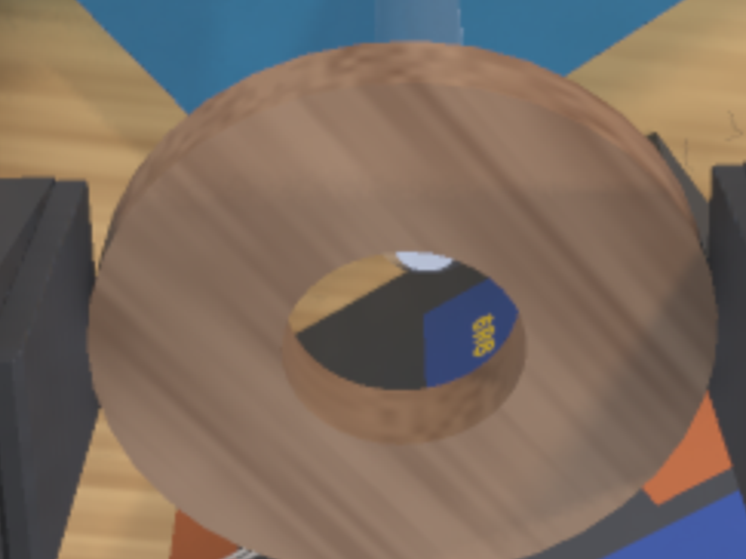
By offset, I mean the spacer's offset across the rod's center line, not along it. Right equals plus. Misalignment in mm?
-2 mm

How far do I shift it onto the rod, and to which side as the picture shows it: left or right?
2 mm to the right

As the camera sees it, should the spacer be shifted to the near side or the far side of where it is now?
the near side

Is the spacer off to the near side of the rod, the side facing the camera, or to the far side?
far
